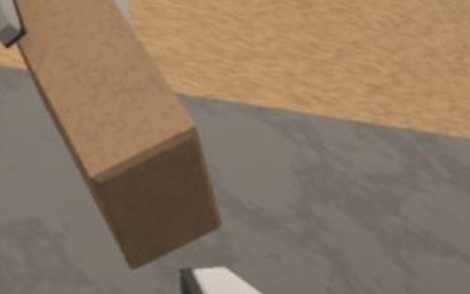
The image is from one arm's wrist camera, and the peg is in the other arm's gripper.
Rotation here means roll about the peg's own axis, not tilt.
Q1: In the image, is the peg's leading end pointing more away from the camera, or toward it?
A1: Toward
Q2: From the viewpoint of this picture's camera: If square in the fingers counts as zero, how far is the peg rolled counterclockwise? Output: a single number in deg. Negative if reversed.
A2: -24.1
